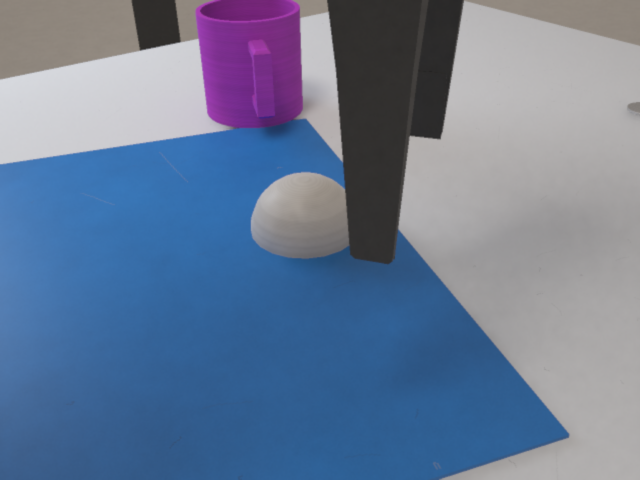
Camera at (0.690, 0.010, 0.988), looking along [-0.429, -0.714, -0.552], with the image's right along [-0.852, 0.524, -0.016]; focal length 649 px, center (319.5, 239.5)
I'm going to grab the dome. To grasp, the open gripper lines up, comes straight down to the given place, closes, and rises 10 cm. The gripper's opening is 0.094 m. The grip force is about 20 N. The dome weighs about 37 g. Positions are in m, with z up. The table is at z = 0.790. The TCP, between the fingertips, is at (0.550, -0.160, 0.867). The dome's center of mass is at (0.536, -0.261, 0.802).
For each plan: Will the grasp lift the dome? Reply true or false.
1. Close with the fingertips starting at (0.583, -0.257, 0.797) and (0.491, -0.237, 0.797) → true
